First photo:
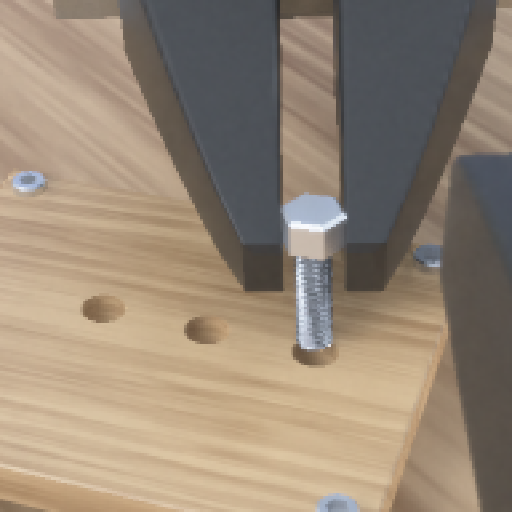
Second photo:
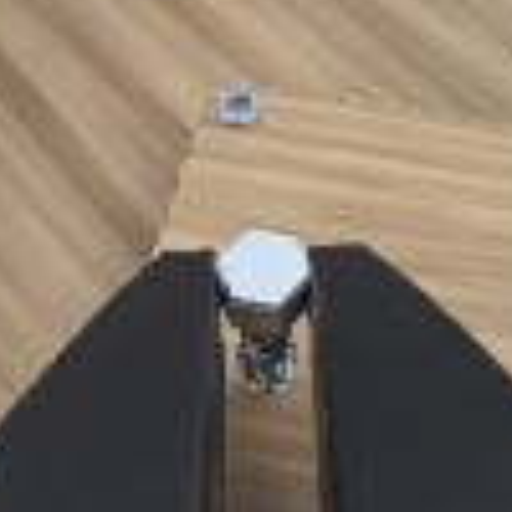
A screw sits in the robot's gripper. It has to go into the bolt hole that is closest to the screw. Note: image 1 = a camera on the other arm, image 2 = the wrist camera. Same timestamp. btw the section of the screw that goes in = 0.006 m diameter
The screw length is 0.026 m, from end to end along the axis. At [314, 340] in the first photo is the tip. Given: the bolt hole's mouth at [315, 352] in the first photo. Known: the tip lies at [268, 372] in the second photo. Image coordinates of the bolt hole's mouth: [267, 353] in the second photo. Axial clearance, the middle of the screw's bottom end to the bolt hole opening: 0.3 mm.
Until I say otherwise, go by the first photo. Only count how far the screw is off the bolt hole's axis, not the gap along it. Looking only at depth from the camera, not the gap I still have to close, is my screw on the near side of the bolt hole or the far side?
It's on the far side.

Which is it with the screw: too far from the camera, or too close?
Too far from the camera, 2.8 mm.

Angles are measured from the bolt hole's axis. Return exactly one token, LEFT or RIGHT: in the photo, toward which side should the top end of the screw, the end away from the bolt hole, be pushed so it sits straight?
RIGHT

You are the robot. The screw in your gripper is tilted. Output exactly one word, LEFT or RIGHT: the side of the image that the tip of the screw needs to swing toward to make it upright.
LEFT
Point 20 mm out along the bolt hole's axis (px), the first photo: [319, 250]
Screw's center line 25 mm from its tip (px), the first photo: [313, 212]
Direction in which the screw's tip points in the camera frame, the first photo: [0.07, 0.86, 0.51]
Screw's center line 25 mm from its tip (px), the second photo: [263, 269]
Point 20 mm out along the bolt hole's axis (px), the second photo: [256, 272]
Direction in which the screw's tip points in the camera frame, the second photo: [0.03, 0.55, 0.84]
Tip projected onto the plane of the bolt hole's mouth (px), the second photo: [268, 373]
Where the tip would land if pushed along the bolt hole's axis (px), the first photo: [314, 341]
